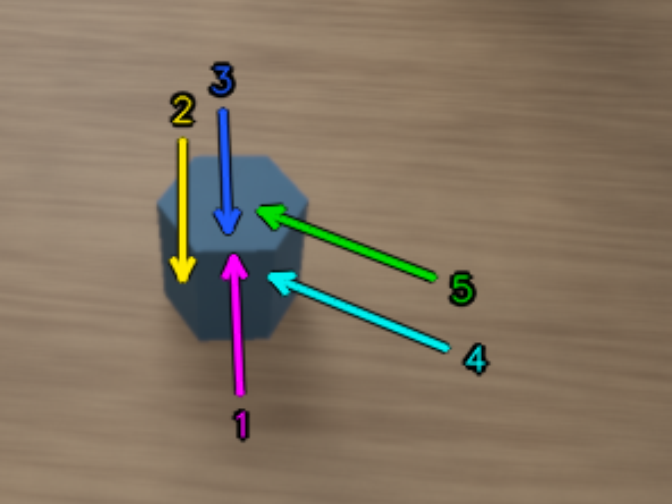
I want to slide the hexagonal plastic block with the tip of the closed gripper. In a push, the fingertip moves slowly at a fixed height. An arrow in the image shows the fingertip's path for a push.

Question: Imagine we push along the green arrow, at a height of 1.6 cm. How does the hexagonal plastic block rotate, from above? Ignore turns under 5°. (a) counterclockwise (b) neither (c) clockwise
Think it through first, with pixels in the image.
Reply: The push goes from [432, 277] to [261, 210].
In the image, it goes mostly left.
The center of mass is at [232, 249]. Projected to the push's height, it's at [232, 254].
The push's line passes above the center of mass.
Pushing left, above the center of mass, turns it counterclockwise.
Answer: a
